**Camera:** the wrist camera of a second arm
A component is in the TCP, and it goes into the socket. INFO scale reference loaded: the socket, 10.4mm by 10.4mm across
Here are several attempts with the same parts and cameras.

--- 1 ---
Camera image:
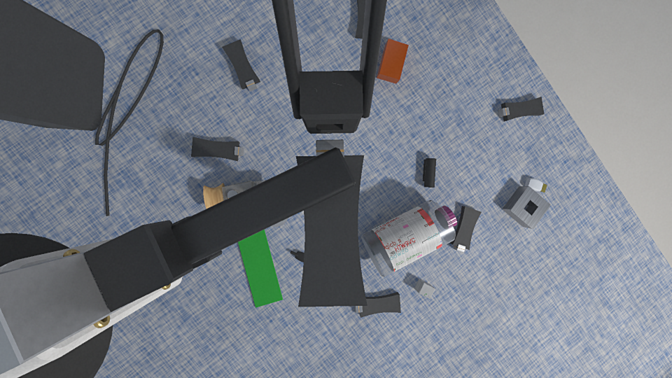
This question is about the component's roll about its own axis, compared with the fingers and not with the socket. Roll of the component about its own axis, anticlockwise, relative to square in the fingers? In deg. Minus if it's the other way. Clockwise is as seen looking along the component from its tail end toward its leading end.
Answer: 0

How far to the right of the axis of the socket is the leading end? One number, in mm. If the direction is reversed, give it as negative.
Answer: 0.0

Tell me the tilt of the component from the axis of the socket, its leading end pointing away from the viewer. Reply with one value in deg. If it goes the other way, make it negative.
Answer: 0
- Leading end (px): (329, 141)
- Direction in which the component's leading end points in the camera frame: [-0.02, -1.00, 0.02]

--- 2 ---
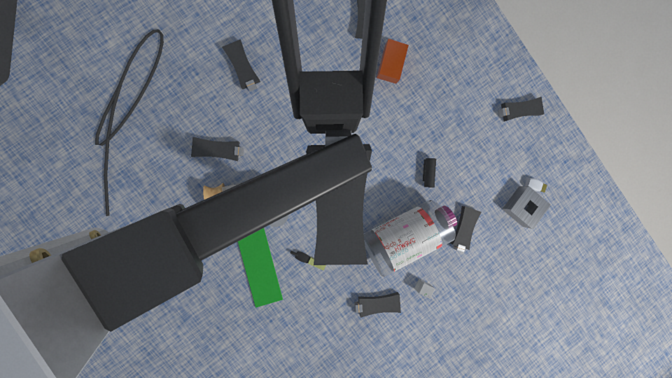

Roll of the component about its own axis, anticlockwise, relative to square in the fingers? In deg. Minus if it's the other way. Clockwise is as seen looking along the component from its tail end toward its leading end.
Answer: 27

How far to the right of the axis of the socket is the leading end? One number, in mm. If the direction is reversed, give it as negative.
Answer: 3.4

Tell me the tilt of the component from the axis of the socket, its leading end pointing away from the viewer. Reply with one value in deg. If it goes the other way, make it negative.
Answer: -26
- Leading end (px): (338, 133)
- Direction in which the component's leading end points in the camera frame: [-0.02, -0.91, -0.42]

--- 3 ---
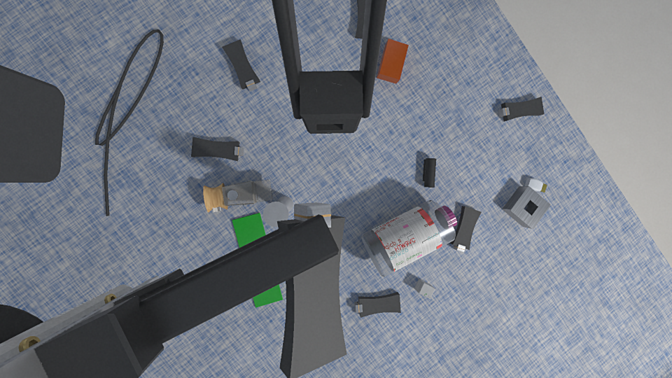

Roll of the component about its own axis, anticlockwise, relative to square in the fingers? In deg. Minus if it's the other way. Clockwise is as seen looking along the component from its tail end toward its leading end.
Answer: -29

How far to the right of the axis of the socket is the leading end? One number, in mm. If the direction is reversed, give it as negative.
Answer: -7.1

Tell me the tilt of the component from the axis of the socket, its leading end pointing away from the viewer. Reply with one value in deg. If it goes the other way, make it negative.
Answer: -3
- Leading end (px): (312, 204)
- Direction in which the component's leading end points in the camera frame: [-0.01, -1.00, -0.02]
